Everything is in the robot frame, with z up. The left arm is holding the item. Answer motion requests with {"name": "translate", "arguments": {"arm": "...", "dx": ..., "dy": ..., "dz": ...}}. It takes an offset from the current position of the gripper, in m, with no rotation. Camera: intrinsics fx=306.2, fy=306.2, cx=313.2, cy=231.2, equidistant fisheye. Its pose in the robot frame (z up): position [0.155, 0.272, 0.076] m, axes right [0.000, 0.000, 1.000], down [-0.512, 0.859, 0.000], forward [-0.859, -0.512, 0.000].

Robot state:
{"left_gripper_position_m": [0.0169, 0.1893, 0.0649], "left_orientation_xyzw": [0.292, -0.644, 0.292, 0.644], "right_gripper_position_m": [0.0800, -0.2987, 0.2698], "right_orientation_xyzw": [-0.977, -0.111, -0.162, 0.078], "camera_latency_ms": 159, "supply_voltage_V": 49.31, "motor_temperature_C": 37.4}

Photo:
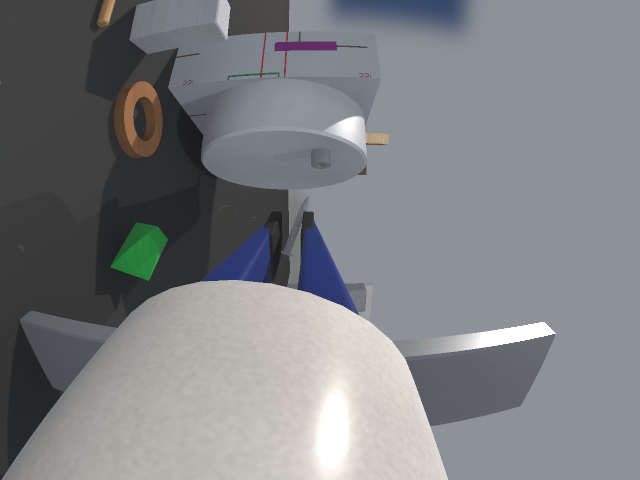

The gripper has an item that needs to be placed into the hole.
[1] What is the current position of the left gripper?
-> [0.0169, 0.1893, 0.0649]
